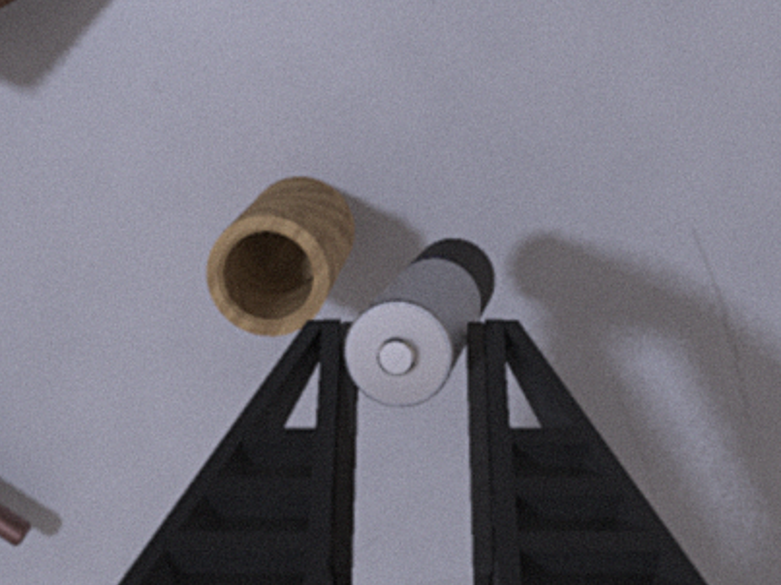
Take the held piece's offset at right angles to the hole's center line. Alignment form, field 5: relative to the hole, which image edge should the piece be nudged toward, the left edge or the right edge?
Left edge

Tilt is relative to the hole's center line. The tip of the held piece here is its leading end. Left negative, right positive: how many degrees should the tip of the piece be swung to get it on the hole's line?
-4°

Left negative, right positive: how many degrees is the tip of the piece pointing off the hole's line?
4°

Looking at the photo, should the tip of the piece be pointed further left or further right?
It should be pointed further left.

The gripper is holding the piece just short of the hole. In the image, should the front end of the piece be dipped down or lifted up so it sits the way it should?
up
